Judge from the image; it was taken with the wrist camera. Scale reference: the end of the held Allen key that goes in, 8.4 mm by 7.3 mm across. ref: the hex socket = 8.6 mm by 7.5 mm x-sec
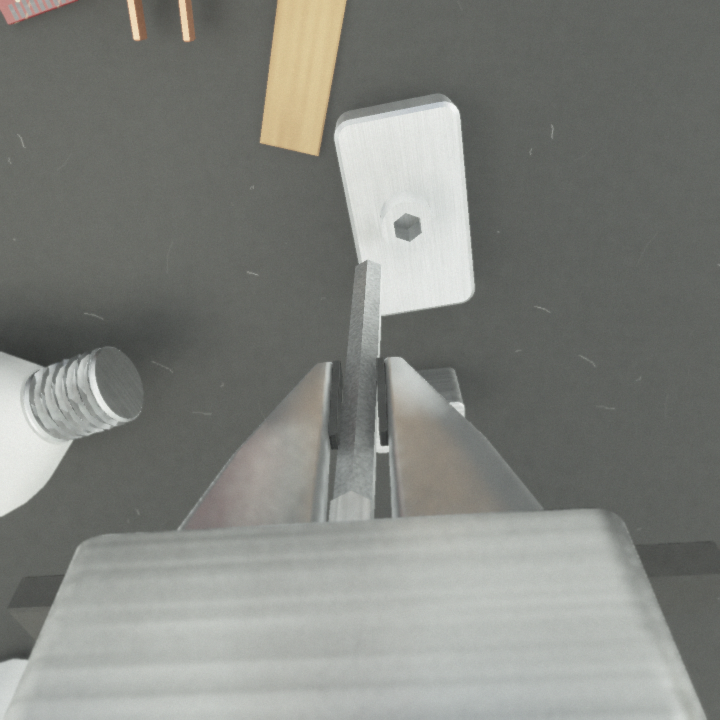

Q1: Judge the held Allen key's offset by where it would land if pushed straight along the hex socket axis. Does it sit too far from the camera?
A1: Yes.

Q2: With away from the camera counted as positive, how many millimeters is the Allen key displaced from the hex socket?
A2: 9.4 mm

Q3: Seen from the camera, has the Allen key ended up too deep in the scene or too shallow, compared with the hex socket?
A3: Too deep

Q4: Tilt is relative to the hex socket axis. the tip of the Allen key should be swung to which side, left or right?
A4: left

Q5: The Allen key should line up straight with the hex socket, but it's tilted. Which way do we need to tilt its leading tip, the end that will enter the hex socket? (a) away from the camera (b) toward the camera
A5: a

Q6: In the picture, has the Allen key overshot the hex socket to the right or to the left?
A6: It has overshot to the left.

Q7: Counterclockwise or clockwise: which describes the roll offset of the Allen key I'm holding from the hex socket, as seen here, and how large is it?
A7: Clockwise, 5°.

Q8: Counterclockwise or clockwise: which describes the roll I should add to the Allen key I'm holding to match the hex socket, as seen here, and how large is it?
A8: Counterclockwise, 5°.
